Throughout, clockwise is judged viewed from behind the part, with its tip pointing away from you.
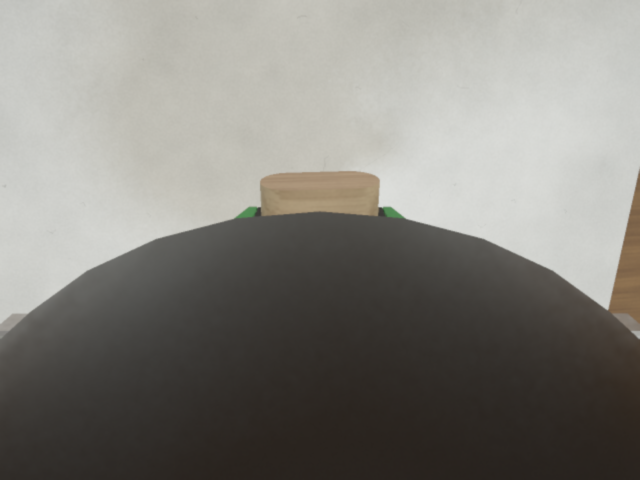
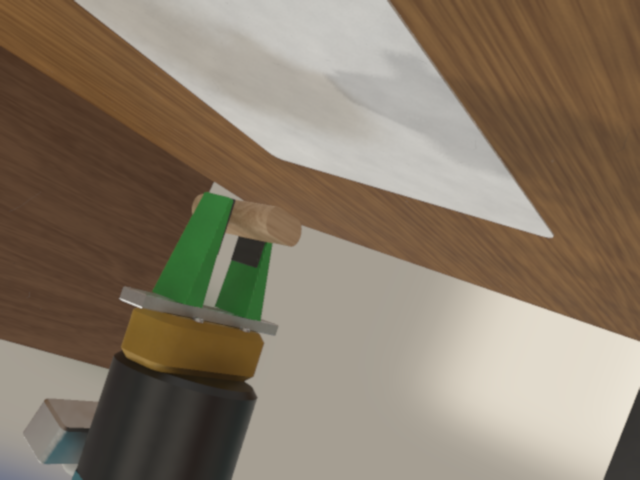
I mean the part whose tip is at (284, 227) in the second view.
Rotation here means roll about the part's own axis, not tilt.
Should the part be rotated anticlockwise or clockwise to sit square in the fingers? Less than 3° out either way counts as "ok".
Clockwise

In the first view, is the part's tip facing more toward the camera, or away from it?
Away

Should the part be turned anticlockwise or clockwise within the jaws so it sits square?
Clockwise
